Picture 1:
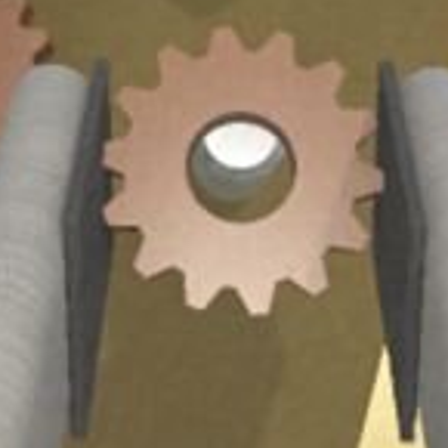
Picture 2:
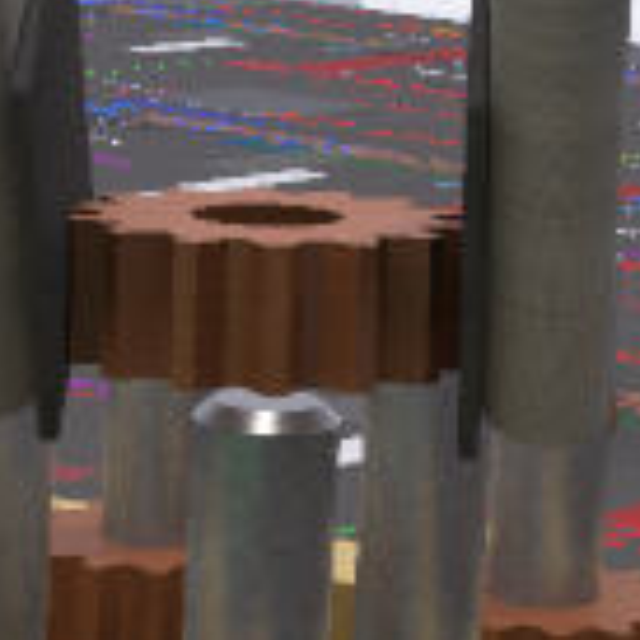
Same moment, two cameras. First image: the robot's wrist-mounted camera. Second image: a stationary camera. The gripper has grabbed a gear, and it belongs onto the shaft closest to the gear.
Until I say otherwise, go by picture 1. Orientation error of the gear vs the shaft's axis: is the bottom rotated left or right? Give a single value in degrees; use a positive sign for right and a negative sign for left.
1
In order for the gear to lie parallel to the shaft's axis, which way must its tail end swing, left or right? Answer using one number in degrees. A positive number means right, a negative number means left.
1
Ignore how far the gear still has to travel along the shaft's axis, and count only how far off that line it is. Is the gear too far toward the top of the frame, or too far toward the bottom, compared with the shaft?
Too far toward the bottom
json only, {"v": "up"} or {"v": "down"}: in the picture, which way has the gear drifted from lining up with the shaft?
{"v": "down"}
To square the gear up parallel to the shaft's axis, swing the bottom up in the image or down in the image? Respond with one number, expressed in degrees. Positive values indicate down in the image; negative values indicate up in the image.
-1
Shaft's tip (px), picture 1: [240, 129]
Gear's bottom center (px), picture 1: [240, 176]
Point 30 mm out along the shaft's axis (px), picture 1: [249, 95]
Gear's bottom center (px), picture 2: [262, 357]
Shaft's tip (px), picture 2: [267, 399]
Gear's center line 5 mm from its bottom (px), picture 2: [264, 285]
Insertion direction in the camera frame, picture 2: [-0.04, 0.99, 0.16]
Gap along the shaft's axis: 4 mm
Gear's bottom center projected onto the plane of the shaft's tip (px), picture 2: [260, 414]
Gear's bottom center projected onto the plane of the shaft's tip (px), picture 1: [239, 179]
